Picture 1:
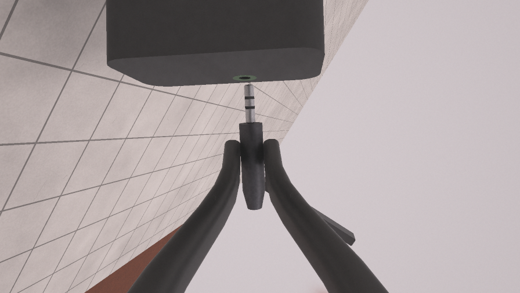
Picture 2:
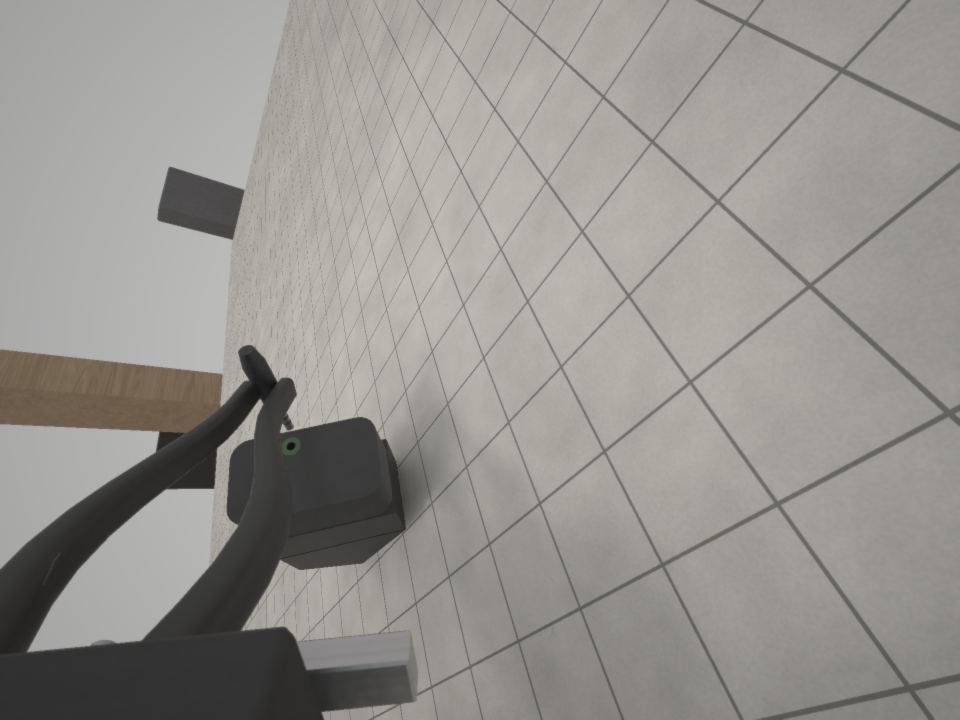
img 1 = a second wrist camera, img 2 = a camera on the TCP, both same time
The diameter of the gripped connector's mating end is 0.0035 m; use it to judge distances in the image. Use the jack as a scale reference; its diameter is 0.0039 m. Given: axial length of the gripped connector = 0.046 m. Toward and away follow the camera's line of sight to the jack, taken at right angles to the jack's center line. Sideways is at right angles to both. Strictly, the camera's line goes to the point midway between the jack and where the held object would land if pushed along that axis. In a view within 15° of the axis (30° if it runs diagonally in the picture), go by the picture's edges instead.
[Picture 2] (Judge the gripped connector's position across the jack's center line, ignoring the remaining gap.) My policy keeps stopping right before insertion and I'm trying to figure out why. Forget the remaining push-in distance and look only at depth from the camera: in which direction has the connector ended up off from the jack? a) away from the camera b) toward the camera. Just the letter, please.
a
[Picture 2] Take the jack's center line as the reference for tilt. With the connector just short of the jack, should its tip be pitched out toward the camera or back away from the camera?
Back away from the camera
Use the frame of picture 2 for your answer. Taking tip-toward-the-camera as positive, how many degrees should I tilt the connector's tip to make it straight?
-10 degrees
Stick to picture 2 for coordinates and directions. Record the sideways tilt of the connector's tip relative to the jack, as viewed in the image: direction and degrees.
Left, 7°
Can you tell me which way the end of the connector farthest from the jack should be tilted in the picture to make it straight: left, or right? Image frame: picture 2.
Left
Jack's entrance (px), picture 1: (244, 77)
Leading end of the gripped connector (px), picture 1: (248, 84)
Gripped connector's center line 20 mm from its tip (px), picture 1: (251, 139)
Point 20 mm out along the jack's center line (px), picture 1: (246, 137)
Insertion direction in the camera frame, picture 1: [-0.03, -1.00, 0.03]
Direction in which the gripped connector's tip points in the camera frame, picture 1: [-0.04, -0.98, -0.17]
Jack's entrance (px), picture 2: (291, 446)
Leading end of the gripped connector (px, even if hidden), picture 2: (290, 428)
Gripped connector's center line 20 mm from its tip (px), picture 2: (273, 397)
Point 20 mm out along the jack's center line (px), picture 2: (272, 425)
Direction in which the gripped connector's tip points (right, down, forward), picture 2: [0.06, 0.71, 0.71]
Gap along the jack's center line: 0.4 mm
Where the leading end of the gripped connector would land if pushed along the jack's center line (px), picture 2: (290, 428)
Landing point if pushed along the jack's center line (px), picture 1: (248, 83)
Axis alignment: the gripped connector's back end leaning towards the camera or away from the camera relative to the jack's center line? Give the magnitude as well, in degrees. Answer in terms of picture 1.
12° away
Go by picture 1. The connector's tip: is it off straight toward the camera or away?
Toward, by 12°.
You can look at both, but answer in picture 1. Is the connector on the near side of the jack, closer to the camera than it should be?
No
